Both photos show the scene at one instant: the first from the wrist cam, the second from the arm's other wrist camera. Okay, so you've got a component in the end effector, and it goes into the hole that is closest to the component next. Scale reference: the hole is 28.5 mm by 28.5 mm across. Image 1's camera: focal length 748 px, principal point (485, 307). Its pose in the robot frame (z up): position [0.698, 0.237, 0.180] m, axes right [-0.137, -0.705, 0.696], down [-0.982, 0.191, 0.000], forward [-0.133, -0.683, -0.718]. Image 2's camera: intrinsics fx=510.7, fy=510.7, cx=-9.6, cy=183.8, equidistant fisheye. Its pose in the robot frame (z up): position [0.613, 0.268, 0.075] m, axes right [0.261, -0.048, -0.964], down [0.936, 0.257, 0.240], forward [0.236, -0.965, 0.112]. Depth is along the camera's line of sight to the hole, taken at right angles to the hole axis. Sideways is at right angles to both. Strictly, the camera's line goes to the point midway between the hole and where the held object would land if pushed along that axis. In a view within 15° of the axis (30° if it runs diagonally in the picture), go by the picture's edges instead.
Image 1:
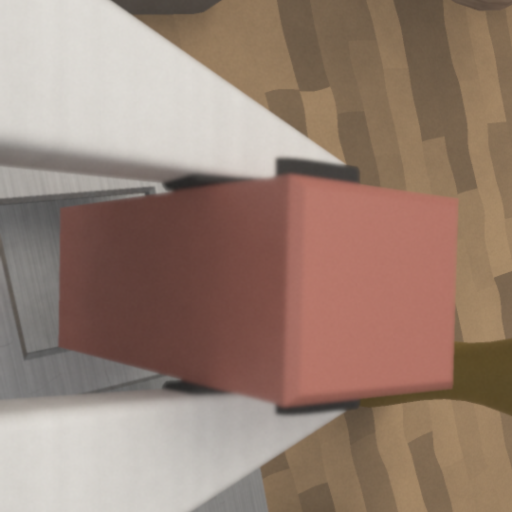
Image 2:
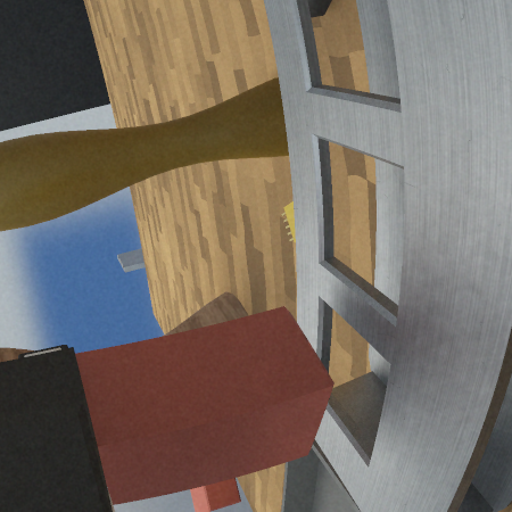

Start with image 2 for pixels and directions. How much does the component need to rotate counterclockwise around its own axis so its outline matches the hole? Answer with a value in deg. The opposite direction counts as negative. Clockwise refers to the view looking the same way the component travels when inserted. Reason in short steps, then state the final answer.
Across its tip, its midline runs from (284, 346) to (322, 417)
Matched to the hole, that would run from (283, 353) to (324, 410)
So it's rolled about 11° clockwise
Answer: 11
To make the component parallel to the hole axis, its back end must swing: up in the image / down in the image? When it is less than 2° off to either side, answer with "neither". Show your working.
Tip at (302, 380)
30 mm back along its center line: (177, 414)
If it were straight, that would be at (178, 421)
The difference has a component of 6.4 px up in the image
At about 4.47 px/mm, that's 6.4 / 4.47 = 1.4 mm
Its back end leans asin(1.4 / 30) = 3° that way, so its tip points down in the image
Answer: Down
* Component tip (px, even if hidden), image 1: (129, 279)
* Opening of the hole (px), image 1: (93, 268)
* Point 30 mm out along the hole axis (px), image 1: (149, 262)
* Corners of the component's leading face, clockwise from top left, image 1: (65, 215), (187, 225), (185, 335), (63, 339)
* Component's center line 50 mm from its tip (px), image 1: (259, 286)
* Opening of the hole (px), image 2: (346, 381)
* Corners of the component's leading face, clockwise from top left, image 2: (290, 312), (334, 383), (311, 446), (277, 377)
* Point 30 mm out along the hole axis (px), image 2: (228, 424)
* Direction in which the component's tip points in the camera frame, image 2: [0.98, -0.19, -0.12]
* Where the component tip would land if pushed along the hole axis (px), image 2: (341, 364)
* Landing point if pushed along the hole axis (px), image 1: (110, 280)
